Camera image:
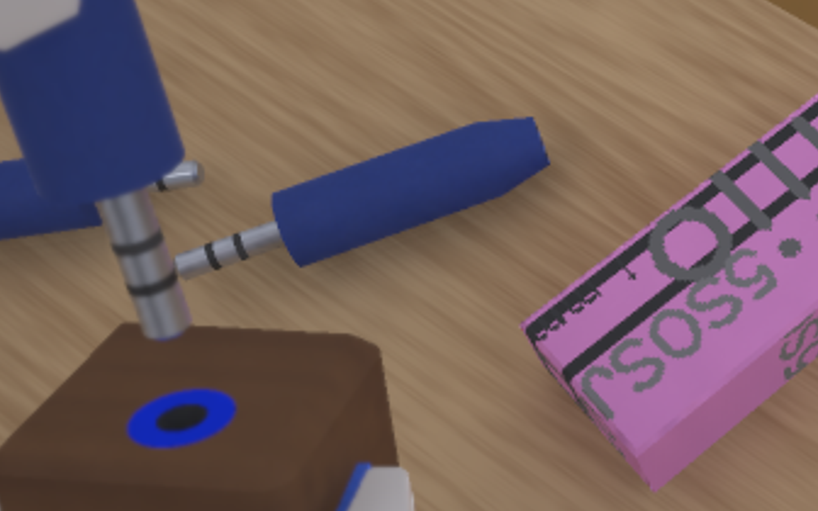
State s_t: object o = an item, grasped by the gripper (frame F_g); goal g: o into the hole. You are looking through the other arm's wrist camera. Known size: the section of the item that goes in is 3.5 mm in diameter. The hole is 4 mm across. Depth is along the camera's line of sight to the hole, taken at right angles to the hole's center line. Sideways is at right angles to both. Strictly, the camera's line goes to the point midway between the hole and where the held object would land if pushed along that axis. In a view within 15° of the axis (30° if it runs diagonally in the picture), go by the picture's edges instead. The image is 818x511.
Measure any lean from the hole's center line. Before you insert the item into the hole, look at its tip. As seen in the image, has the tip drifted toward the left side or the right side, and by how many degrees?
The right side, 6 degrees
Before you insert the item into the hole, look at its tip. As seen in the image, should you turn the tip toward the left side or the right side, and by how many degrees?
The left side, 6 degrees
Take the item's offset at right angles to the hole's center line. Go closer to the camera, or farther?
Farther.
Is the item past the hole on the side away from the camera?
No
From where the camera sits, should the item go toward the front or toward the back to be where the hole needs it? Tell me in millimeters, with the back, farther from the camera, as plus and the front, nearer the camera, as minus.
+3.6 mm
